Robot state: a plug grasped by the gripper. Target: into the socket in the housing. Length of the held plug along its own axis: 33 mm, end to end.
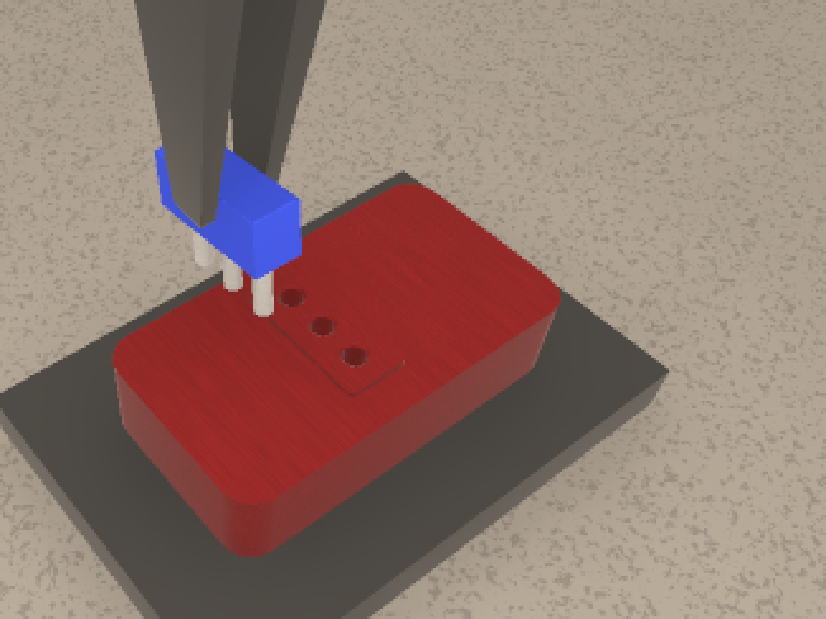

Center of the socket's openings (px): (322, 324)
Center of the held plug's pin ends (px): (233, 284)
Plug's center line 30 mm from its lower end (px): (225, 184)
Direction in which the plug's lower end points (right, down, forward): [0.08, 0.67, 0.74]

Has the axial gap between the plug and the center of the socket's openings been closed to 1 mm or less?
No
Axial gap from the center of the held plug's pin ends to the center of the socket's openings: 5.5 mm
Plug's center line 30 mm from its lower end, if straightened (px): (234, 191)
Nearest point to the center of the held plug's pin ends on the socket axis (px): (324, 309)
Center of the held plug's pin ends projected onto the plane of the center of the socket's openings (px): (233, 299)

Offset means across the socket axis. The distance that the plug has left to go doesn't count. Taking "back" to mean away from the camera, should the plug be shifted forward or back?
forward

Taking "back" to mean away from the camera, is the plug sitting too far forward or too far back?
too far back

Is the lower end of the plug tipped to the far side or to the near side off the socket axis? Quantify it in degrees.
Near side, 5°

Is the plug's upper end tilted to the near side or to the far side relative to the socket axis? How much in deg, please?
Far side, 5°

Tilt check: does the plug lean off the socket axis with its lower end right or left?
Right

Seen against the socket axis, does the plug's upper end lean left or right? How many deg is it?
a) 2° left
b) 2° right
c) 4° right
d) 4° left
d

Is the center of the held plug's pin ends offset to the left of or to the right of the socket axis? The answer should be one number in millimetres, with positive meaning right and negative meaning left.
-22.5

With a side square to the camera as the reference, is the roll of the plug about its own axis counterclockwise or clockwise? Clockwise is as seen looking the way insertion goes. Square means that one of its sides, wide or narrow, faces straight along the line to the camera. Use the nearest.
Counterclockwise
